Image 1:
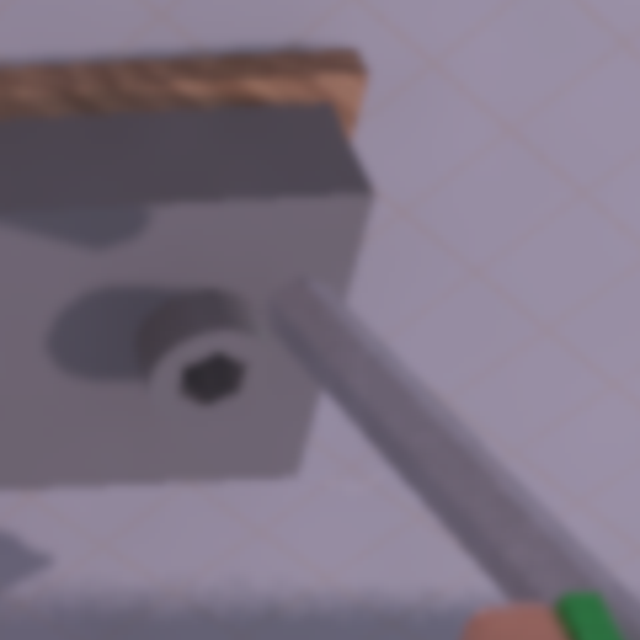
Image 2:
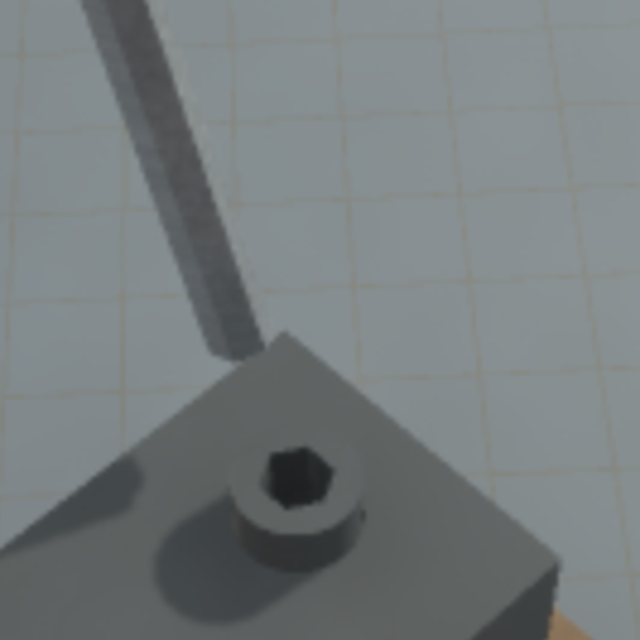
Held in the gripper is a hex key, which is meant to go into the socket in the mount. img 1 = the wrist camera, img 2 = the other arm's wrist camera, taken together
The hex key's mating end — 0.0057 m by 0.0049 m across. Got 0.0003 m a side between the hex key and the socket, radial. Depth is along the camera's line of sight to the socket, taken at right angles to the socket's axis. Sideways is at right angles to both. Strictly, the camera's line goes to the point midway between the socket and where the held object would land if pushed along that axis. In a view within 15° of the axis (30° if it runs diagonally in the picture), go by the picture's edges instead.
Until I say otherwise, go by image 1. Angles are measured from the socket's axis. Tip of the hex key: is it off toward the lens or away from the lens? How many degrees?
Away from the lens, 17°
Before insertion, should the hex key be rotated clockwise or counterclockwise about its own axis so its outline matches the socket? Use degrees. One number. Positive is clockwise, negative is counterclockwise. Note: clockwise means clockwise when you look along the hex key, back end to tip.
6
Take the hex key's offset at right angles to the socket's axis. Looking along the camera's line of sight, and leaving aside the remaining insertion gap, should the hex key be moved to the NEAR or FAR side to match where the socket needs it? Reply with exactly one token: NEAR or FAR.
FAR
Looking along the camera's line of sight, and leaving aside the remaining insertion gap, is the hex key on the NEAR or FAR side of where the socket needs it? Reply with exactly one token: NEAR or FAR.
NEAR
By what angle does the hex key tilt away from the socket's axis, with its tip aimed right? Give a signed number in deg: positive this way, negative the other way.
-8
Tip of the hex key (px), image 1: (297, 306)
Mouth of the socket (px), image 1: (212, 379)
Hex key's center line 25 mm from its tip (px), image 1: (403, 419)
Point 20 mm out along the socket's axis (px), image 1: (269, 537)
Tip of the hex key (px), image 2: (242, 343)
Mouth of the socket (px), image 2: (296, 477)
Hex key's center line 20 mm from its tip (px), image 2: (172, 143)
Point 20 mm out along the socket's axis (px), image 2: (289, 326)
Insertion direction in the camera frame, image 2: [0.04, 0.55, 0.84]
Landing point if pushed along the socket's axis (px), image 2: (244, 369)
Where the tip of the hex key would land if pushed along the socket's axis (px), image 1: (286, 279)
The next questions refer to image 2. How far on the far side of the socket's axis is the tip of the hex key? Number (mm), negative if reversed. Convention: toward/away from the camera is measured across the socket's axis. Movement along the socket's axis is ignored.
11
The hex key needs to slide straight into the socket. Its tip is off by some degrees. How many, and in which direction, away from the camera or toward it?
15 degrees, toward the camera.
